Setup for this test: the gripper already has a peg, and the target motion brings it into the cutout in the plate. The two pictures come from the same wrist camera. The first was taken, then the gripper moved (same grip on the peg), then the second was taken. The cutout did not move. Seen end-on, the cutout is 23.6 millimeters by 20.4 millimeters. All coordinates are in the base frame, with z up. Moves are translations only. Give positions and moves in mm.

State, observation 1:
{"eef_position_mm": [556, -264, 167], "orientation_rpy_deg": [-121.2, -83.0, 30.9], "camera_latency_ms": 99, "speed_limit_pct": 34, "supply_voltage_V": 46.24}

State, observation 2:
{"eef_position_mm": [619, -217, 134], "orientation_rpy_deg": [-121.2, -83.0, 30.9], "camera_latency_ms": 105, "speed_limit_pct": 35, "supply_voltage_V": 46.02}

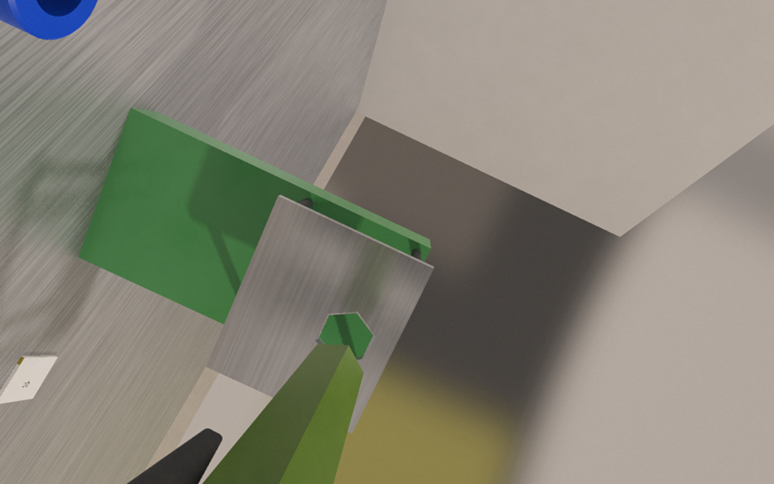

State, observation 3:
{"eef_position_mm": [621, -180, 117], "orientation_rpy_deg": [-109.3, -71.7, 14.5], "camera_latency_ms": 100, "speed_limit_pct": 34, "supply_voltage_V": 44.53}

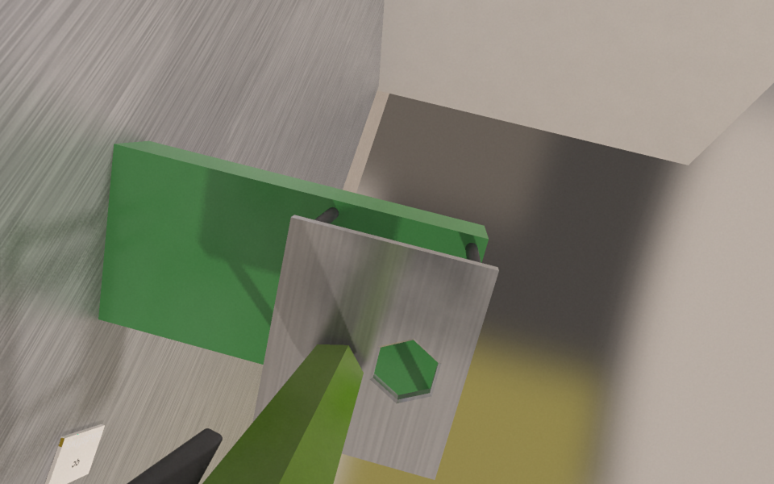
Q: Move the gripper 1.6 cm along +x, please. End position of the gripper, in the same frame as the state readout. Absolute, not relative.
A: [637, -180, 117]
